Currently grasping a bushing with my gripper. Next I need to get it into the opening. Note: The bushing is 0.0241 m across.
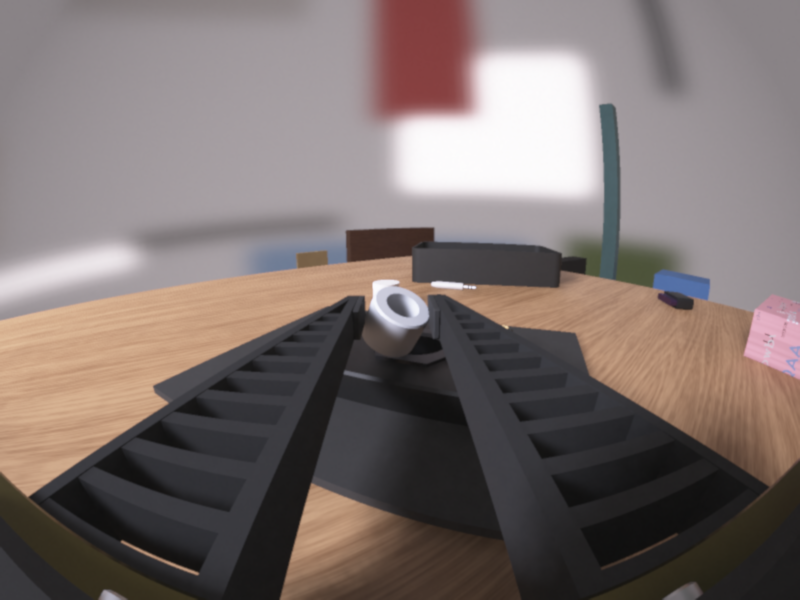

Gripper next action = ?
Tilt the bushing's top 22° left and 24° away from the camera, pivoting on its bottom. Move the bushing 12.8 mm right and 7.1 mm away from the camera. Then slide it straight in.
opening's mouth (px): [416, 342]
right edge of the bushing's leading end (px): [413, 342]
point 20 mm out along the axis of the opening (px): [417, 300]
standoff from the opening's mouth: 6.5 mm
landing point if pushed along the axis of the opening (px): [388, 348]
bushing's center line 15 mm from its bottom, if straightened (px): [387, 301]
